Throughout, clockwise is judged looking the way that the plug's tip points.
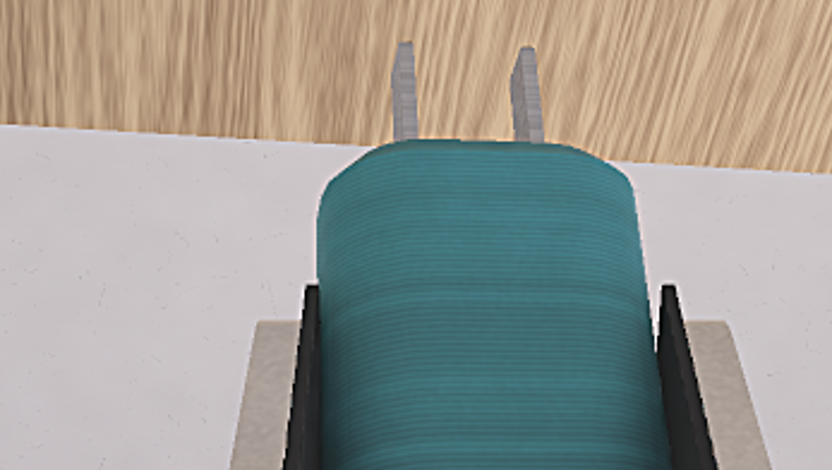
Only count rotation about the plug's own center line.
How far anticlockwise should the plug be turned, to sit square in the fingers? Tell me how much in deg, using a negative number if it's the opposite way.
9
